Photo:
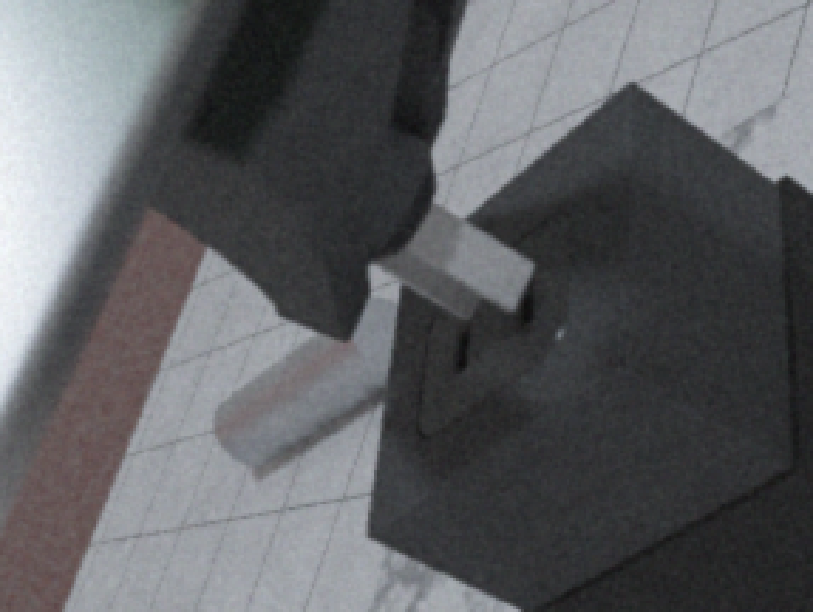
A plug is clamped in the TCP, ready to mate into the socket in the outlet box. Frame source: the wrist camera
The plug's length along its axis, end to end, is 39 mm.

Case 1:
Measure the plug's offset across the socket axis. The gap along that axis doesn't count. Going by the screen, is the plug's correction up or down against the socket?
The correction is down on the screen.

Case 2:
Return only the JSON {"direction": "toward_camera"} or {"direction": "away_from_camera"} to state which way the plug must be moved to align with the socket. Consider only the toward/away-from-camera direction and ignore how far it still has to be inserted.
{"direction": "away_from_camera"}

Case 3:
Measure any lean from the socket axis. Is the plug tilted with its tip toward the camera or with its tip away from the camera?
It's tilted 7.8° with its tip toward the camera.

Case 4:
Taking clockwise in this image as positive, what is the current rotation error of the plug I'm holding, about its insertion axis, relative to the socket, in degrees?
+30.3°

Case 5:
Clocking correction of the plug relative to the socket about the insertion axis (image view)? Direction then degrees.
CCW 30.3 deg
